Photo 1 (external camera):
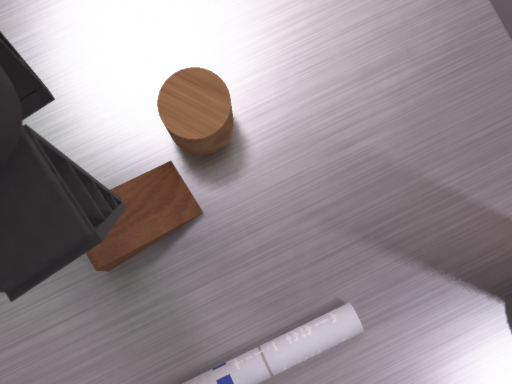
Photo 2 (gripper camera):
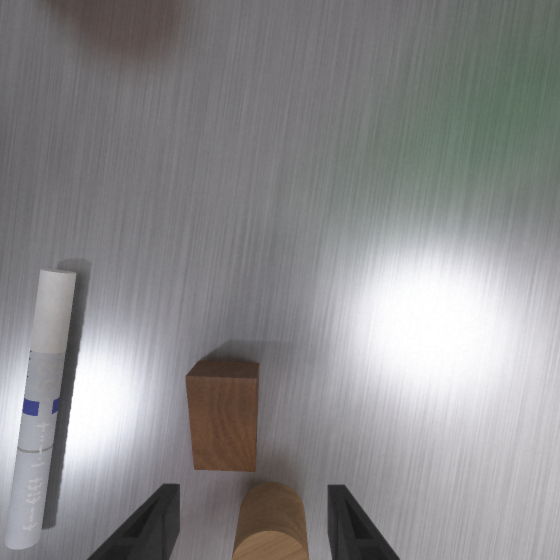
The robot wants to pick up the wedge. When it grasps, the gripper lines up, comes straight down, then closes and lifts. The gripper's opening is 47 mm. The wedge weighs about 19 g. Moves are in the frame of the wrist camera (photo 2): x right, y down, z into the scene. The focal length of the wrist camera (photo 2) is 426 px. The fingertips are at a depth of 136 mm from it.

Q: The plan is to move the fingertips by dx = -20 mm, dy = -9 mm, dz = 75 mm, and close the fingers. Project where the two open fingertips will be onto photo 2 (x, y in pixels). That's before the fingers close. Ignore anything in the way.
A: (176, 407) and (271, 408)

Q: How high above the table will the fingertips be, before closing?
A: 14 mm

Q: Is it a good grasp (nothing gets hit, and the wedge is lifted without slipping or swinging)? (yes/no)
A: yes
